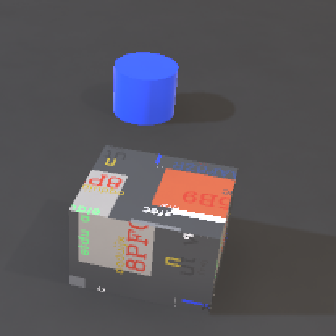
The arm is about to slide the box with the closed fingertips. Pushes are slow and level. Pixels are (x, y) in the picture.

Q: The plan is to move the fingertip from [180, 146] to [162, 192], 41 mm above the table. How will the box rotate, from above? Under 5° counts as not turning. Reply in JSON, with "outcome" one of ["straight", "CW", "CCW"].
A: {"outcome": "straight"}
